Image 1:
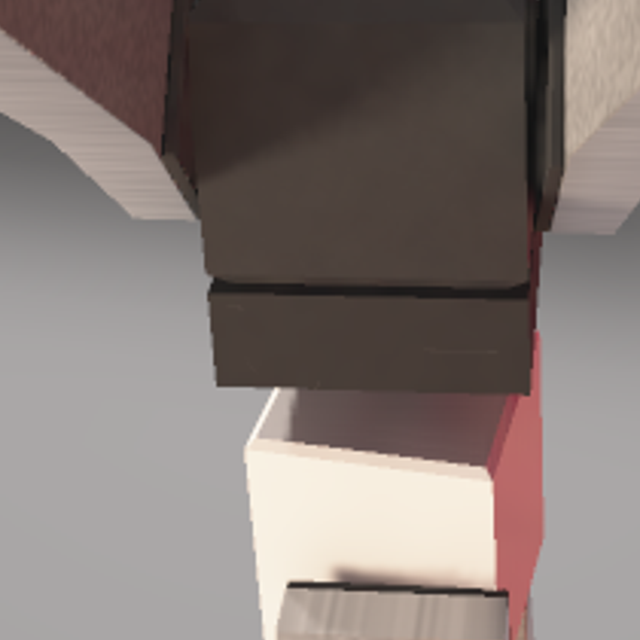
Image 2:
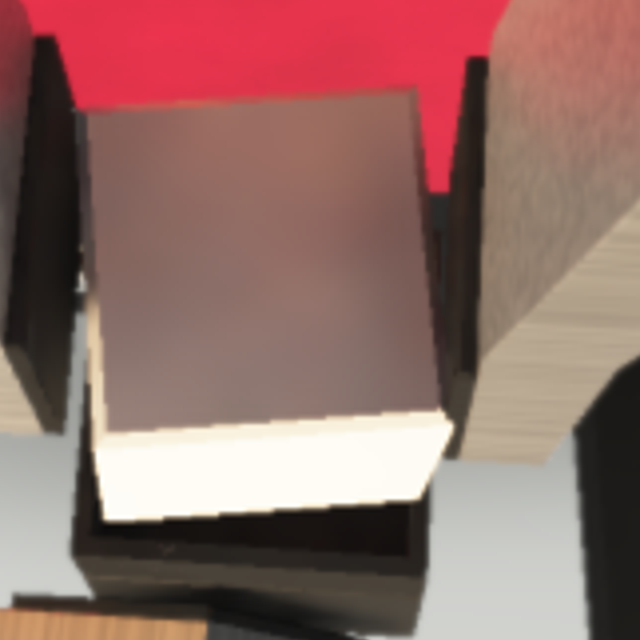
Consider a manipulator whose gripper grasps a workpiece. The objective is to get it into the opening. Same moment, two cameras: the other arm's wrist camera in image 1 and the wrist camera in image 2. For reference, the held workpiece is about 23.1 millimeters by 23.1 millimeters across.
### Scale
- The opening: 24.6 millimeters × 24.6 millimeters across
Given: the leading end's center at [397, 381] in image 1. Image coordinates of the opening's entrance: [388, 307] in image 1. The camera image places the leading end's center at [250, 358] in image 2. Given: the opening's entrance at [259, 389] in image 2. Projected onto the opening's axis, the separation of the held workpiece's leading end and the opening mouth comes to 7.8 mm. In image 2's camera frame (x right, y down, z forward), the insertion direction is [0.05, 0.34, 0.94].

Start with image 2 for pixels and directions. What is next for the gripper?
Tilt the workpiece's back end 3° left, pivoting on its leading end. Twist it 8° clockwise, as seen from its back end. Move the workpiece 0.6 mm down in the image. Then slide it straight in.
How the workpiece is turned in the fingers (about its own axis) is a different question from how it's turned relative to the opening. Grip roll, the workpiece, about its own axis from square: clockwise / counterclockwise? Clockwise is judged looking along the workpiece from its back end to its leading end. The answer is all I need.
Counterclockwise
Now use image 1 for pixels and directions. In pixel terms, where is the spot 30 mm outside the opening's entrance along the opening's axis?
[402, 567]
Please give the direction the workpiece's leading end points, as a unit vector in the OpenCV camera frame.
[-0.06, -0.90, -0.44]
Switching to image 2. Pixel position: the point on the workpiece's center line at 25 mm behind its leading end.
[259, 270]
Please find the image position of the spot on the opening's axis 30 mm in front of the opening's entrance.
[247, 287]
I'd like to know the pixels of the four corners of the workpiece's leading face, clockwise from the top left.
[100, 231], [377, 212], [405, 490], [117, 510]
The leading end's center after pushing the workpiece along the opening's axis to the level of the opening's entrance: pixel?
[253, 382]
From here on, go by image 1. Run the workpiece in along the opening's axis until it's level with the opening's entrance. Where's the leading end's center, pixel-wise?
[393, 310]
